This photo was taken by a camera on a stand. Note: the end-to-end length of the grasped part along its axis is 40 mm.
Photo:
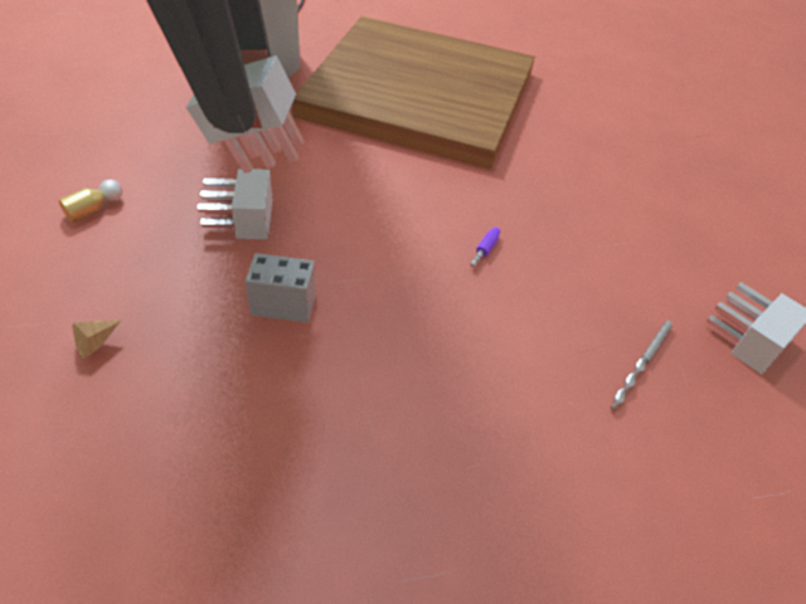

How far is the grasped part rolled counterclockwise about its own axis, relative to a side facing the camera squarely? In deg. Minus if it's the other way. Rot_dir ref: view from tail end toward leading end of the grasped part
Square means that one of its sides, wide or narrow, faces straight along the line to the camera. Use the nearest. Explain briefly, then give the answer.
Across its leading end, its midline runs from (248, 163) to (300, 151)
Square to the camera, that would run from (248, 171) to (300, 143)
So it's rolled about 30° clockwise
So: -30
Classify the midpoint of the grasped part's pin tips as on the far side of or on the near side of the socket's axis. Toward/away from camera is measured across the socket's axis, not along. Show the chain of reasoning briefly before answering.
Leading end at (274, 157), socket at (280, 270)
Gap along the axis ≈ 71.4 mm
Pushed straight in, it lands at (284, 263)
Its miss has a component of 6.3 px to the far side
Scale that way ≈ 1.33 px/mm
Offset = 6.3 / 1.33 = 4.7 mm
So: Far side
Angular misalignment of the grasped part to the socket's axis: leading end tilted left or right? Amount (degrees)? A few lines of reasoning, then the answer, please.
Leading end at (274, 157)
10 mm back along its center line: (264, 139)
If it were straight, that would be at (272, 139)
The difference has a component of 8.3 px left
At about 2.23 px/mm, that's 8.3 / 2.23 = 3.7 mm
Its tail end leans asin(3.7 / 10) = 22° that way, so its leading end points right
So: Right, 22°
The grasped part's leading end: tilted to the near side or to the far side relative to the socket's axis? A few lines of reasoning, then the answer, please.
Leading end at (274, 157)
10 mm back along its center line: (264, 139)
If it were straight, that would be at (272, 139)
The difference has a component of 1.8 px to the far side
At about 1.32 px/mm, that's 1.8 / 1.32 = 1.4 mm
Its tail end leans asin(1.4 / 10) = 8° that way, so its leading end points to the near side
So: Near side
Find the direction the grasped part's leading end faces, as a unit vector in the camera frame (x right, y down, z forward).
[0.33, 0.66, 0.67]
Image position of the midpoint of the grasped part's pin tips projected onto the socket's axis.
(269, 164)
